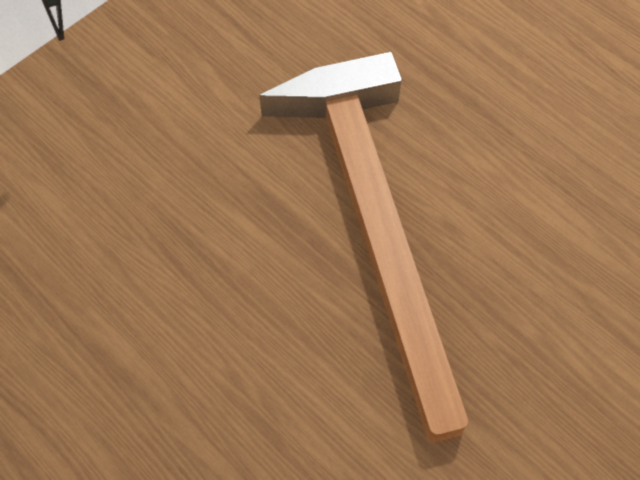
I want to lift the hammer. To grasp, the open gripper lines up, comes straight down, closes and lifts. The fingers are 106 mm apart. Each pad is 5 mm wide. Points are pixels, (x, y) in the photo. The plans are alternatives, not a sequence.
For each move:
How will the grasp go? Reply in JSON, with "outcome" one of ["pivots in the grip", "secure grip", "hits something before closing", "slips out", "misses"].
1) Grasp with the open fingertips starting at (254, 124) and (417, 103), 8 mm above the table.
{"outcome": "secure grip"}
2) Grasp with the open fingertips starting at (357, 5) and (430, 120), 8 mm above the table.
{"outcome": "misses"}
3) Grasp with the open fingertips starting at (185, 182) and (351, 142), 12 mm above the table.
{"outcome": "hits something before closing"}
